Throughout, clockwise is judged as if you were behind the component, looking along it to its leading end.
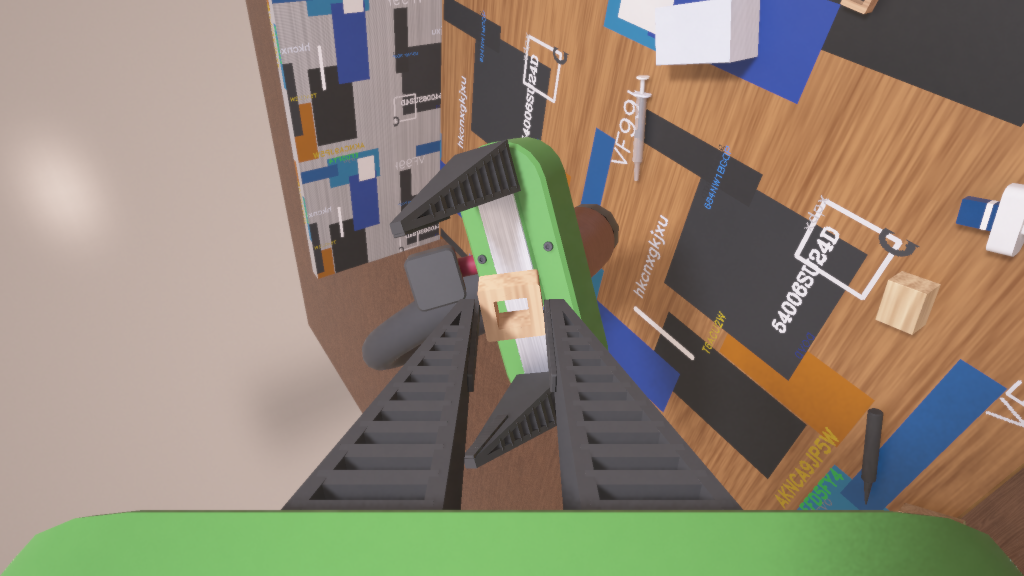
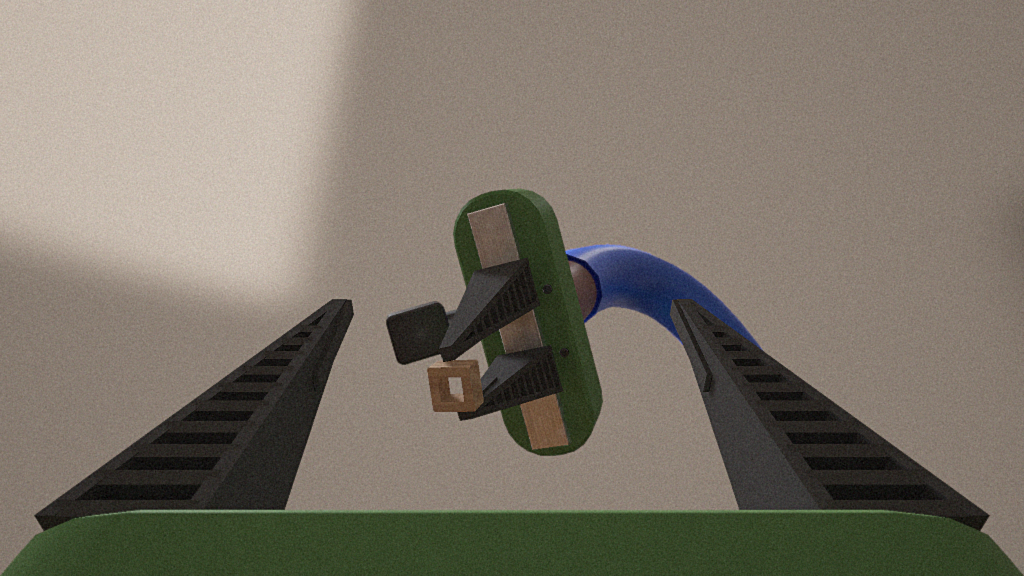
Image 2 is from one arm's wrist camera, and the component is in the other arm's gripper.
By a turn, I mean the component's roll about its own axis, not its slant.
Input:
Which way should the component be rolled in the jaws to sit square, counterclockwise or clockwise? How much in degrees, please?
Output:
clockwise, 8 degrees
